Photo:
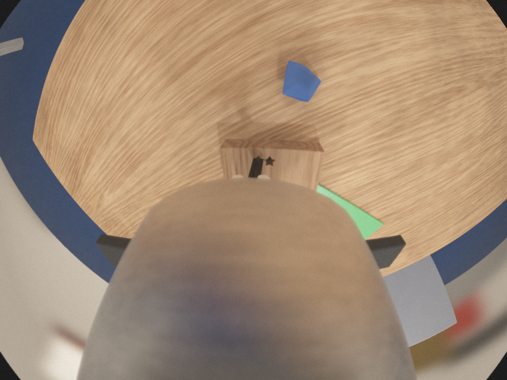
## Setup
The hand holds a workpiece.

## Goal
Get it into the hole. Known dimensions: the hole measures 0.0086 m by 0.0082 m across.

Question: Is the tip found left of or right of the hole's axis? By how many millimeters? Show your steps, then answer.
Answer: Tip at (258, 159), hole at (269, 161)
Gap along the axis ≈ 1.4 mm
Pushed straight in, it lands at (258, 159)
Its miss has a component of 11.2 px left
Scale that way ≈ 1.4 px/mm
Offset = 11.2 / 1.4 = 8.0 mm
Answer: 8.0 mm left
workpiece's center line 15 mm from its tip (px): (255, 171)
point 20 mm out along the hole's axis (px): (269, 176)
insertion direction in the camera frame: [0.09, -0.59, 0.80]
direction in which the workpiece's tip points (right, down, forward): [0.13, -0.62, 0.78]
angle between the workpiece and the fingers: 9°
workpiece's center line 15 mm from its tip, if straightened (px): (256, 170)
